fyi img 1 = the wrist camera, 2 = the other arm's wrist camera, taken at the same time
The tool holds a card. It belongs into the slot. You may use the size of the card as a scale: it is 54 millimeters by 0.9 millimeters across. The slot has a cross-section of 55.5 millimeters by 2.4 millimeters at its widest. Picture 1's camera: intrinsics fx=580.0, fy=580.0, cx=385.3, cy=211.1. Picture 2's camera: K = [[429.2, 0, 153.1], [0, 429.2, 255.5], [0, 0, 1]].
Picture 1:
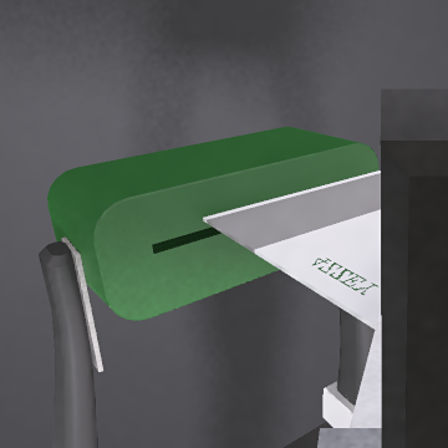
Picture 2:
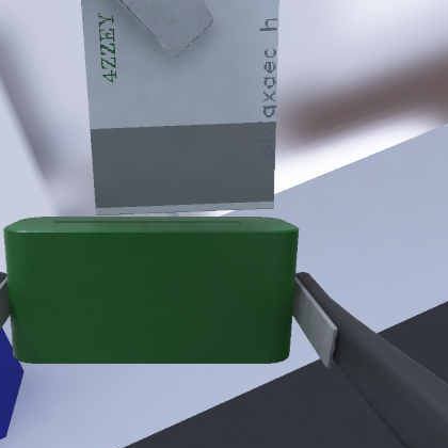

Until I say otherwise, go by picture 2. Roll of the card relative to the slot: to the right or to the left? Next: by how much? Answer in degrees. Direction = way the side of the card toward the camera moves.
0.0°
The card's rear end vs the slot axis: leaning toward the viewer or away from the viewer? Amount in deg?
Toward, 0.9°
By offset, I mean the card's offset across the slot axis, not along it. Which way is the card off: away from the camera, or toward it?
away
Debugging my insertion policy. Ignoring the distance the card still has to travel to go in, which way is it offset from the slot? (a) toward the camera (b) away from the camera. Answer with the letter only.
b
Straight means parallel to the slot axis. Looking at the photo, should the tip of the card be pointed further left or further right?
It should be pointed further left.
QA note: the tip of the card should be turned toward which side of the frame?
Left
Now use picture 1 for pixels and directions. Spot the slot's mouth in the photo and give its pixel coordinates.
(259, 217)
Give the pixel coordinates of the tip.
(300, 193)
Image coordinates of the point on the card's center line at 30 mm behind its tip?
(371, 223)
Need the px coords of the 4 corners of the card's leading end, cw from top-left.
(208, 215), (375, 171), (375, 174), (208, 219)
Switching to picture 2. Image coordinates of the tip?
(184, 212)
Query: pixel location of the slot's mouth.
(147, 221)
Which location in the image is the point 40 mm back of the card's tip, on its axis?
(181, 71)
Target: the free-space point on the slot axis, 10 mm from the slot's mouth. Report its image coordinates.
(146, 187)
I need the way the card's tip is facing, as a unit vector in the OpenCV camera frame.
[0.04, 0.97, 0.23]
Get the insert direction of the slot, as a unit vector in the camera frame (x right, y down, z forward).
[0.00, 0.98, 0.22]
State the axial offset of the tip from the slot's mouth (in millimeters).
2.4 mm
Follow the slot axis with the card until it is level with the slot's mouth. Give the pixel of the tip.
(184, 219)
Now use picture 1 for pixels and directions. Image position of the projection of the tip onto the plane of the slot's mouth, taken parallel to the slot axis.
(294, 191)
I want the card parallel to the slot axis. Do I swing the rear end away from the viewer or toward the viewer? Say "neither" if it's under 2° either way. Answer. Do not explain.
neither
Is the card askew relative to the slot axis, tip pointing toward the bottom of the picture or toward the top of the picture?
Up
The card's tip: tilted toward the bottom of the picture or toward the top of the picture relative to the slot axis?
Up
